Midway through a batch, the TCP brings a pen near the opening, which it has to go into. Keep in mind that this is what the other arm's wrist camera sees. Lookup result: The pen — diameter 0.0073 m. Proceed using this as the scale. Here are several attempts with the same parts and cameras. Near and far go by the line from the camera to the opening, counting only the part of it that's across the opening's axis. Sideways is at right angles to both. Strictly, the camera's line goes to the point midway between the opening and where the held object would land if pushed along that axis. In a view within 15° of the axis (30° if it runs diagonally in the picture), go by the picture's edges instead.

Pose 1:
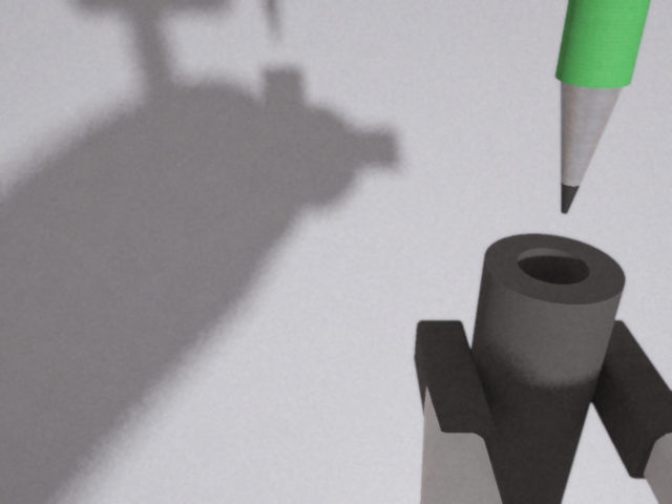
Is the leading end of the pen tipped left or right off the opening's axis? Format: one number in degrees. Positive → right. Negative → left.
0
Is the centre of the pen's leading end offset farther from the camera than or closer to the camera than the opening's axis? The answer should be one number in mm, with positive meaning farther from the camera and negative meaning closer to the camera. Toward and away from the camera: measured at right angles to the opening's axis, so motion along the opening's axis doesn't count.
-0.2

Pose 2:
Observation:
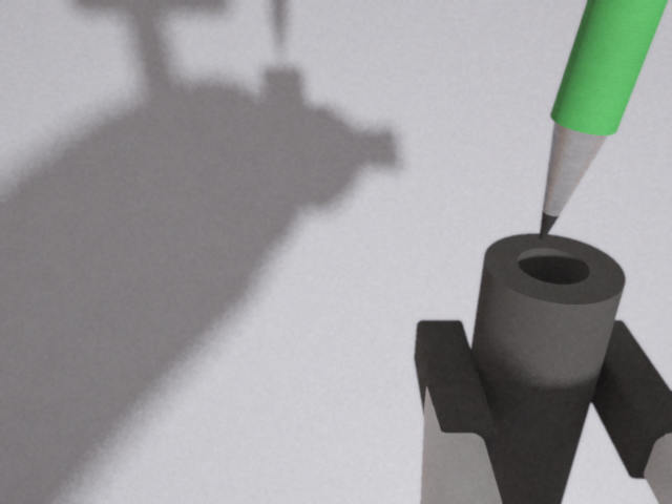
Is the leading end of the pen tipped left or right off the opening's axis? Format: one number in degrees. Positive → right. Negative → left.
-7
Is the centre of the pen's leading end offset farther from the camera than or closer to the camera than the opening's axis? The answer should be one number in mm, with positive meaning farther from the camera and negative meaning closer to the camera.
3.4
